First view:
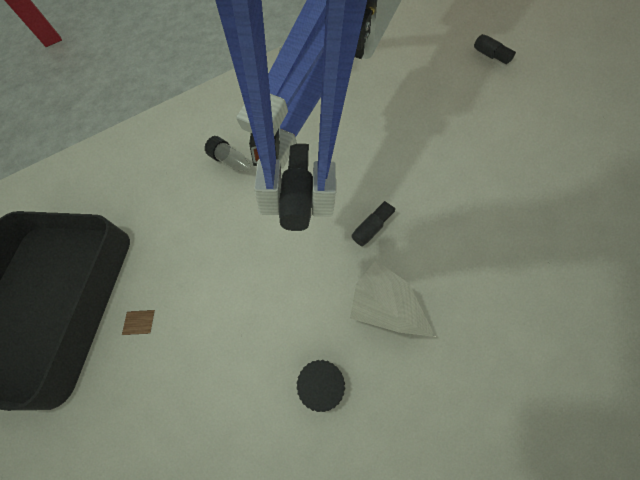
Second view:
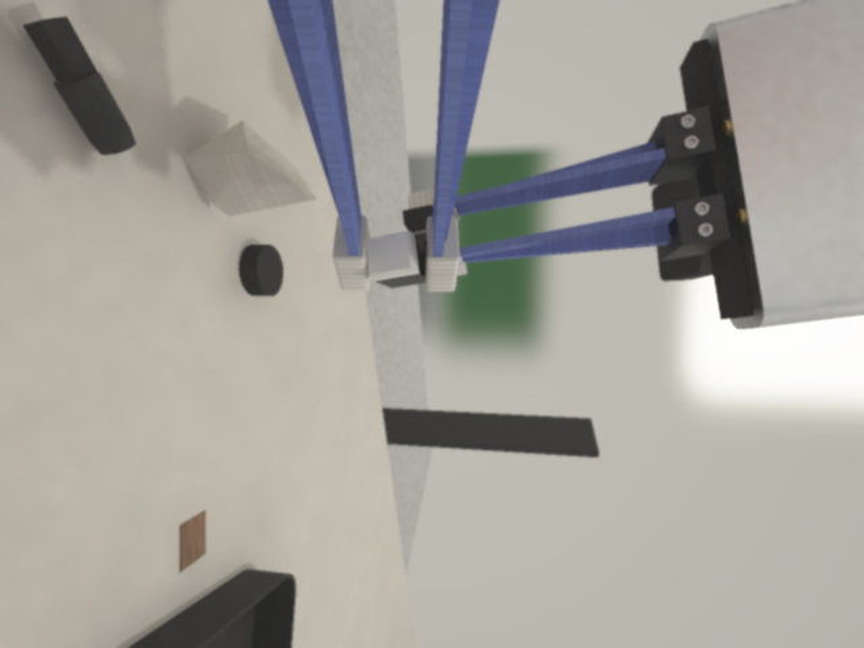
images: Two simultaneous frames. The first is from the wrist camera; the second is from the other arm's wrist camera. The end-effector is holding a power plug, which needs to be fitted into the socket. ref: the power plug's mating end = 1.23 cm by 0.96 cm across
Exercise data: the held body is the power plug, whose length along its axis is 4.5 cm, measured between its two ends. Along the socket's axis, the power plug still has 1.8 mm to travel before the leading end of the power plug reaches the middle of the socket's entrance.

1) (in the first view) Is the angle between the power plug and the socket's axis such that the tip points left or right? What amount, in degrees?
right, 1 deg
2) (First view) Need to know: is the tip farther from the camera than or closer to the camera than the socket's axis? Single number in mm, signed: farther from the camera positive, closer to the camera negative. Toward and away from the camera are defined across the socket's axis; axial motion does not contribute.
-7.7
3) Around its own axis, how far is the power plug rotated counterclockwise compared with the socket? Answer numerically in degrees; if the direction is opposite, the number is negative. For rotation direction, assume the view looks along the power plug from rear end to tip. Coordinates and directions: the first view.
0
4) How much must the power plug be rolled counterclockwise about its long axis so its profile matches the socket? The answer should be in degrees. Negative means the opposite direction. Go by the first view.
0
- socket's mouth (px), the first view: (264, 155)
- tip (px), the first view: (299, 152)
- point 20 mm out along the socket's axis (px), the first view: (260, 184)
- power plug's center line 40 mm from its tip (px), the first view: (294, 214)
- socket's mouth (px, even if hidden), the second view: (409, 268)
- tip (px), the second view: (418, 218)
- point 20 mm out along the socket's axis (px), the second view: (421, 276)
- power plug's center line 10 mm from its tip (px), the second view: (424, 225)
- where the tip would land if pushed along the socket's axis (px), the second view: (416, 217)
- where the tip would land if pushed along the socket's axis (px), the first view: (299, 149)
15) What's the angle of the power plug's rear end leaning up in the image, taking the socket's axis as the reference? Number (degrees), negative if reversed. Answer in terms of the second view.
-1
